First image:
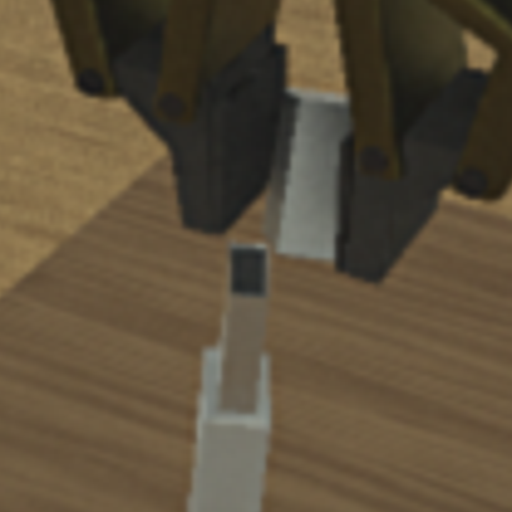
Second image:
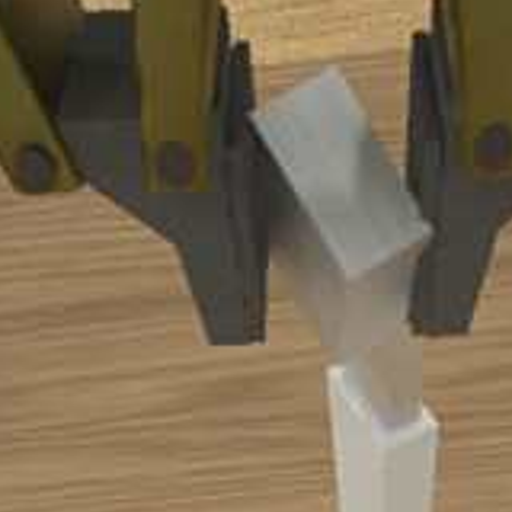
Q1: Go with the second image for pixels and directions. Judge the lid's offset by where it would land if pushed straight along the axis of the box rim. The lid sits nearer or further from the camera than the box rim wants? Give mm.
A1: Nearer, 4 mm.

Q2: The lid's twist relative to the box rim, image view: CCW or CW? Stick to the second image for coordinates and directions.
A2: CCW

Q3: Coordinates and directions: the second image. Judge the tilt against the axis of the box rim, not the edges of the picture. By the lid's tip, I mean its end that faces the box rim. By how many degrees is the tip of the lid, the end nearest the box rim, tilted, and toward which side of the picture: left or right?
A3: 6° to the left

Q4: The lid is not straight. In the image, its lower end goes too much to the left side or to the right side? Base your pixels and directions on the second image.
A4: left

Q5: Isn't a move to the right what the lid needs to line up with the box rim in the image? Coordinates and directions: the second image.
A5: Yes

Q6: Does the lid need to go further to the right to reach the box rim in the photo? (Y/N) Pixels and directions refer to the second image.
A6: Y

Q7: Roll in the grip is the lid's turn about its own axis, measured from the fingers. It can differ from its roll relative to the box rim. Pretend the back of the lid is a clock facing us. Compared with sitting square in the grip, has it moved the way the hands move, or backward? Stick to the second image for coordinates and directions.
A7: It has moved backward, 30°.

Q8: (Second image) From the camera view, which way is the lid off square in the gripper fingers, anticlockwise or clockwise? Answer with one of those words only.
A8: anticlockwise

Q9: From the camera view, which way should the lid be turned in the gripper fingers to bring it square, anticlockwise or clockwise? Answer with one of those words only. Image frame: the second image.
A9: clockwise

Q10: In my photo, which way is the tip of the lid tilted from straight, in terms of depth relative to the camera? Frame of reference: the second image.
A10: Away from the camera

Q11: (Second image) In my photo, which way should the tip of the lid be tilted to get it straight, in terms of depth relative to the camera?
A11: Toward the camera

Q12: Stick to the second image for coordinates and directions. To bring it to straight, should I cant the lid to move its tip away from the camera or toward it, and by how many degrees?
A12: Tip toward the camera, 21°
